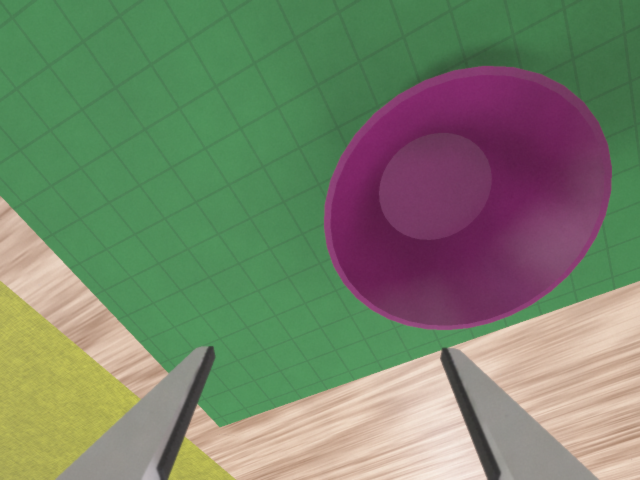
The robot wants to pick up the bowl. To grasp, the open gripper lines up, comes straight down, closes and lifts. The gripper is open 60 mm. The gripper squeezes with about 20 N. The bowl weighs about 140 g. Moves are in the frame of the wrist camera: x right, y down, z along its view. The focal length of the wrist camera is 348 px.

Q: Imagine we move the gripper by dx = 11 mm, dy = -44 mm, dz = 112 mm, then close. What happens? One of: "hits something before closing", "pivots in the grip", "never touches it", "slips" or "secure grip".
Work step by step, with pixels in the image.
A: Open fingertips: (290, 215) and (393, 215)
Their height above the table: 36 mm
Way in: clear.
The fingers overlap it by 21 mm from their tips.
Width at the pads: 15 mm
Once gripped, the pads press on it about 15° from head-on.
Weight: about 140 g
Center of mass: (444, 200), 65 mm horizontally from the middle of where it's gripped
That's more twist than the pads can resist.
Answer: pivots in the grip
